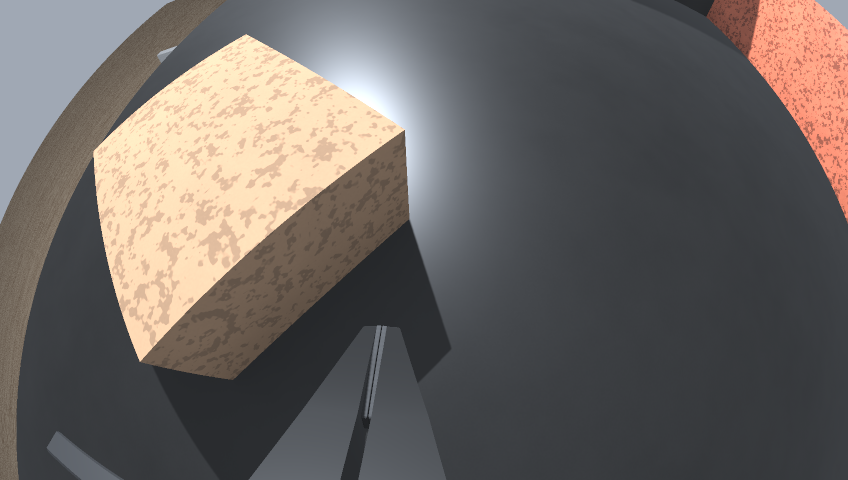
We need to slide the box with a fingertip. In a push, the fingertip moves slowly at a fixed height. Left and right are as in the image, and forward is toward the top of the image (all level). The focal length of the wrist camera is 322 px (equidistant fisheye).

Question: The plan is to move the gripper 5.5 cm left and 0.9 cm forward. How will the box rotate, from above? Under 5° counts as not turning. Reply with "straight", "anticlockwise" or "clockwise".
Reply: clockwise

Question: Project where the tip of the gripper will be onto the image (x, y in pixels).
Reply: [211, 289]

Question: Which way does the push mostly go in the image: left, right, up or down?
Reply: left

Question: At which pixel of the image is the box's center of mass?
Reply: [222, 177]

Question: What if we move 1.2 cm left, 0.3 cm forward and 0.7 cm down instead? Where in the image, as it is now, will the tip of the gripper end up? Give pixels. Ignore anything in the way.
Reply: [342, 324]

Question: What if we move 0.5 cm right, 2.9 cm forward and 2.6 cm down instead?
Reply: [407, 266]

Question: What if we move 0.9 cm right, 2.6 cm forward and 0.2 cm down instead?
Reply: [416, 245]

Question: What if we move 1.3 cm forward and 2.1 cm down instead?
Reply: [391, 303]
